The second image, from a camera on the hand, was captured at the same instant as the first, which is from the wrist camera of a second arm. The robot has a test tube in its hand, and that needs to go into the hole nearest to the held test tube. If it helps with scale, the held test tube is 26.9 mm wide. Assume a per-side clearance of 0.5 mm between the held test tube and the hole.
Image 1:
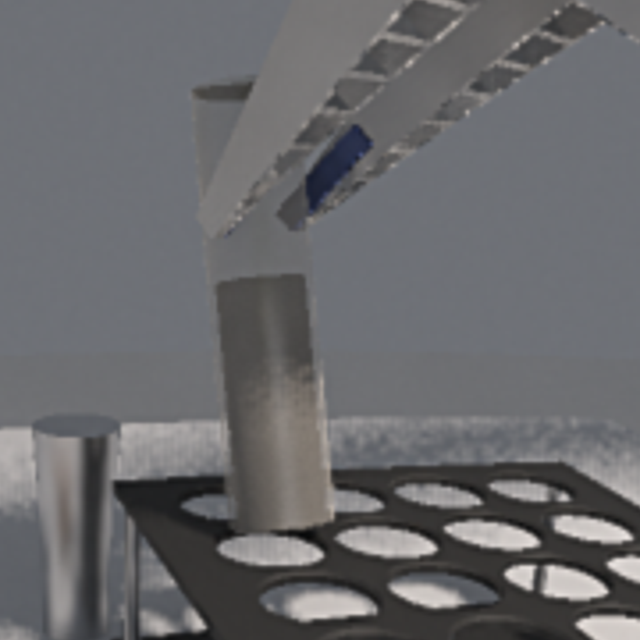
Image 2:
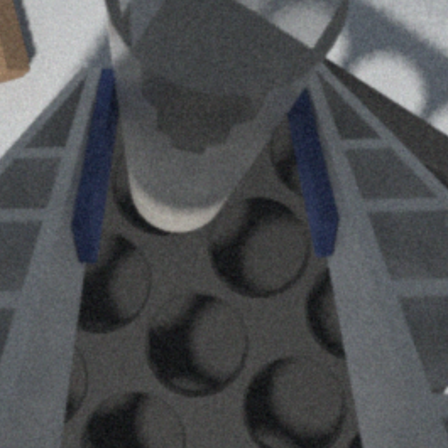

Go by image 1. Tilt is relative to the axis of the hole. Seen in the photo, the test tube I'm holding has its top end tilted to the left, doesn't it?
Yes
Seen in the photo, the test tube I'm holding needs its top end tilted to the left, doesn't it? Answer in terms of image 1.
No
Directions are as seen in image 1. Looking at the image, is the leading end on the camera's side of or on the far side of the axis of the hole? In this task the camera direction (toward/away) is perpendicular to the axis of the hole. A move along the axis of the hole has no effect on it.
far side
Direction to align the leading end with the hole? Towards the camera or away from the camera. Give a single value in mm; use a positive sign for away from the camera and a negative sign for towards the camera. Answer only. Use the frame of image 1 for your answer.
-3.9
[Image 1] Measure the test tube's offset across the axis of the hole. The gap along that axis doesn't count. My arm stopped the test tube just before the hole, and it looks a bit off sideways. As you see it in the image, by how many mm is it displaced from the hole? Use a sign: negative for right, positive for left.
-2.7 mm
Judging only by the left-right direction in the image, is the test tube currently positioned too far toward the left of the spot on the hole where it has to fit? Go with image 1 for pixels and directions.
No
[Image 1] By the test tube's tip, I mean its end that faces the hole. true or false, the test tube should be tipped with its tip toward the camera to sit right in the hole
false
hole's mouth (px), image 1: (270, 543)
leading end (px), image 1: (282, 526)
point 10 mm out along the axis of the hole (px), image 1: (273, 506)
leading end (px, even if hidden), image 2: (178, 184)
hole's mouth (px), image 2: (162, 183)
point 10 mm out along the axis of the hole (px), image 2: (160, 186)
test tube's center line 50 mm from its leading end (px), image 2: (190, 136)
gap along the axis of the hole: 3.4 mm
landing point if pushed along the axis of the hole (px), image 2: (179, 183)
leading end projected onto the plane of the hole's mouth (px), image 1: (281, 538)
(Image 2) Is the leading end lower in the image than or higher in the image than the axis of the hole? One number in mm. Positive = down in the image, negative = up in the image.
-0.1
